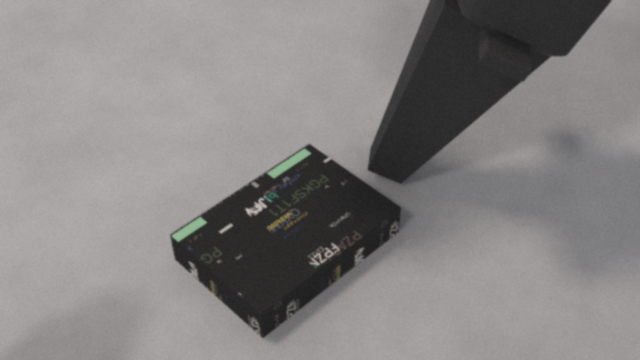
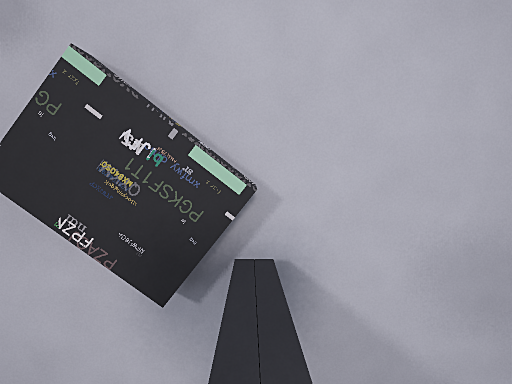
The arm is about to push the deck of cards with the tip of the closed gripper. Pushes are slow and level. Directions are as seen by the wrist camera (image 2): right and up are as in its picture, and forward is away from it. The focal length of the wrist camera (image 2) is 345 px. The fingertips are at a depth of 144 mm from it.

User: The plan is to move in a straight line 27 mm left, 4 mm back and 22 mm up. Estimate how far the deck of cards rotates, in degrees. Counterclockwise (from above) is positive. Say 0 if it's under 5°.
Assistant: 0

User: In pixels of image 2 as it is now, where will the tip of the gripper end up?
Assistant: (186, 220)

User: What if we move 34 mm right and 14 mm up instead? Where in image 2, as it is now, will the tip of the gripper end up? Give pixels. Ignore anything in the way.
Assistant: (335, 239)
